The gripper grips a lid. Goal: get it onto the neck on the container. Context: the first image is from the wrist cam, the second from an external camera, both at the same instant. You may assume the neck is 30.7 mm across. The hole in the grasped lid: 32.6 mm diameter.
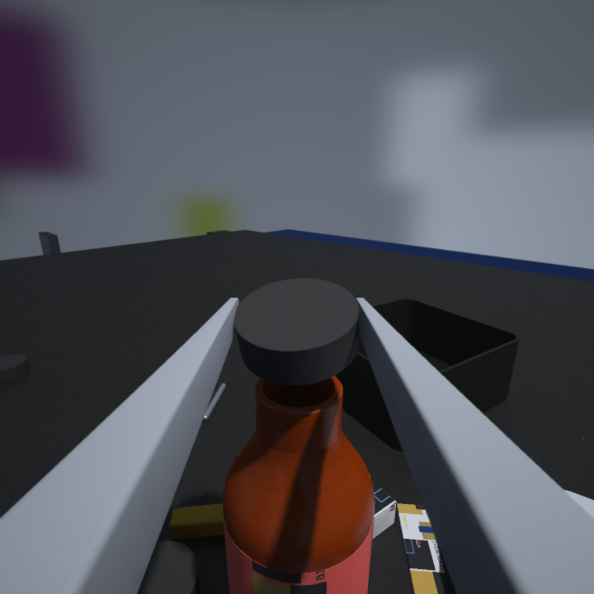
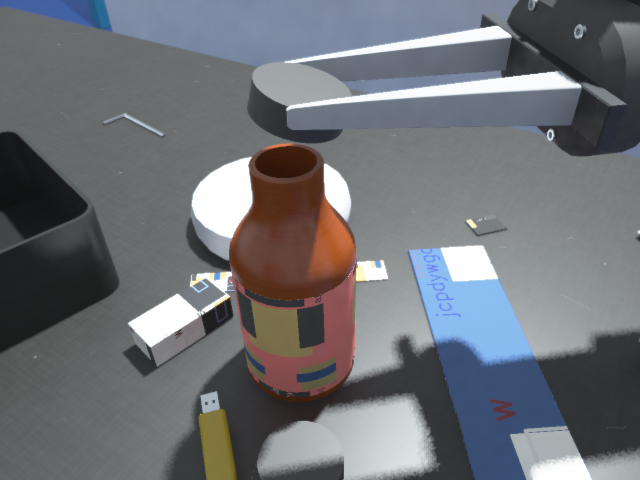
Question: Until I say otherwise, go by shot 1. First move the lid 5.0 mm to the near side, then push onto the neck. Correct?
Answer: No. That move goes the wrong way. Swing the lid's upper end 5° right and 14° to the far side, pivoting on its leading end. Move the lid 5.0 mm to the far side. Then guide it straight on.
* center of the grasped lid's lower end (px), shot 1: [299, 342]
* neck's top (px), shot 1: [298, 385]
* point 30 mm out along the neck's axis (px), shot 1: [298, 304]
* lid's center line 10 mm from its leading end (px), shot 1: [296, 316]
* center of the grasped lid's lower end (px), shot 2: [295, 116]
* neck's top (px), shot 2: [286, 161]
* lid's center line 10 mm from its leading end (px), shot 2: [301, 92]
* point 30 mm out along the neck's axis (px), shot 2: [280, 90]
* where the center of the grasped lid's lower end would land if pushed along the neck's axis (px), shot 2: [298, 159]
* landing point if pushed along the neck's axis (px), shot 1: [299, 393]

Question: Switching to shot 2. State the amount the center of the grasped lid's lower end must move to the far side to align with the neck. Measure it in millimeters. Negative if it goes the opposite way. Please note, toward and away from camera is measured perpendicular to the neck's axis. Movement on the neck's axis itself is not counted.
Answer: -0.6
